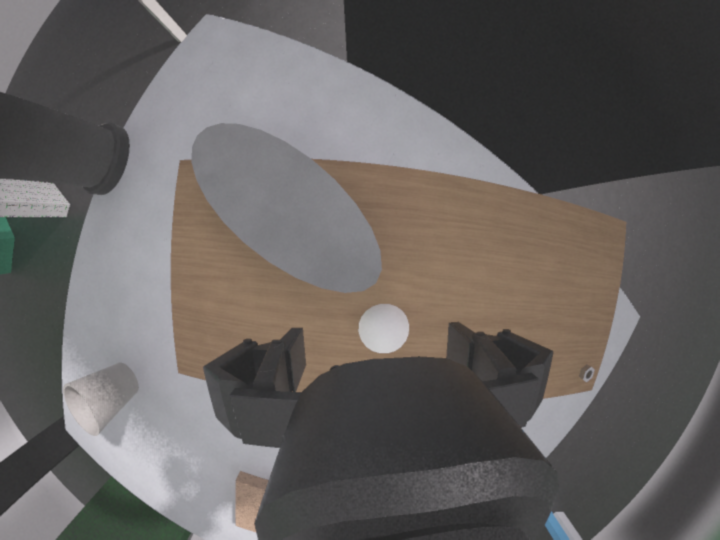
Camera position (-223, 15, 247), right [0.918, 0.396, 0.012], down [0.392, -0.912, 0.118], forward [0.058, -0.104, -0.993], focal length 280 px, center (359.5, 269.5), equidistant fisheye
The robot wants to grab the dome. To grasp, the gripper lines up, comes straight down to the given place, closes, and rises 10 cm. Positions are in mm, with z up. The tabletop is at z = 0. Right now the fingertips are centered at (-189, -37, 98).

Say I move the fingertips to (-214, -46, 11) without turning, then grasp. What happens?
A finger hits the dome on the way in.
